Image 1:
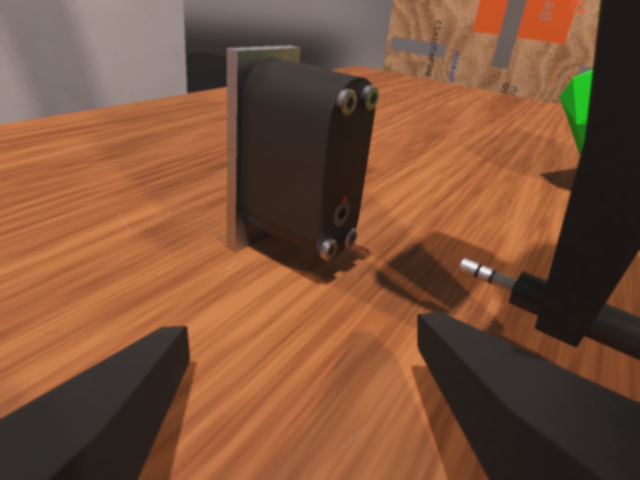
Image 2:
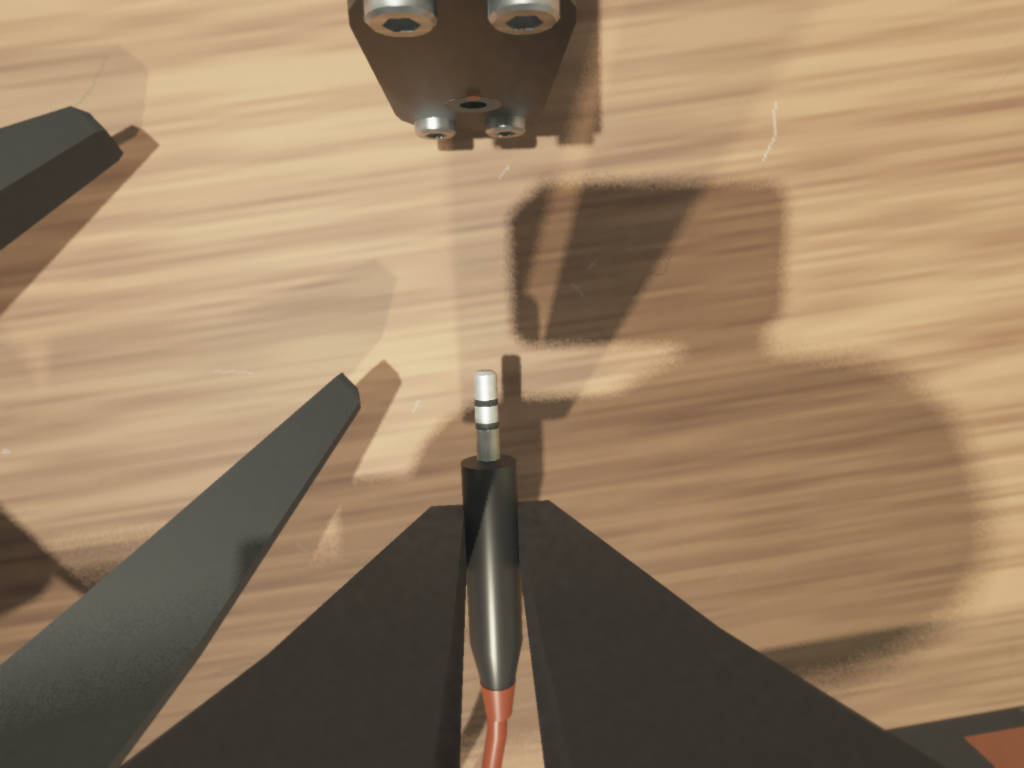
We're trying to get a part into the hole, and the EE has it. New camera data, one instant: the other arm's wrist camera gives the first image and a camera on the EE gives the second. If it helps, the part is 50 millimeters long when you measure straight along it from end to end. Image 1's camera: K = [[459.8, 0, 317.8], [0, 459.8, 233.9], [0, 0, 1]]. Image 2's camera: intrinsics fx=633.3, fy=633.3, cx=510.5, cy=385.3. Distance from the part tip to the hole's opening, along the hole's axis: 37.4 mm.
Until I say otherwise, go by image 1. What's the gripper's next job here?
It's lined up and straight, so push it straight in.
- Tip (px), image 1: (461,263)
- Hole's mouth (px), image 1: (342,213)
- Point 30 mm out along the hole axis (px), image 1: (434,252)
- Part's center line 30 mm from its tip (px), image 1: (589,317)
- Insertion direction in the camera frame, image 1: [-0.78, -0.36, 0.51]
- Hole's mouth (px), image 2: (473,104)
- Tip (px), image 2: (484,370)
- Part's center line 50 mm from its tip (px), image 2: (497,676)
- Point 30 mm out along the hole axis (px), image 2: (482,320)
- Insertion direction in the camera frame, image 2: [-0.04, -0.99, -0.17]
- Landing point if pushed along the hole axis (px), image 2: (473,104)
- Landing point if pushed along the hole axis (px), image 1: (342,213)
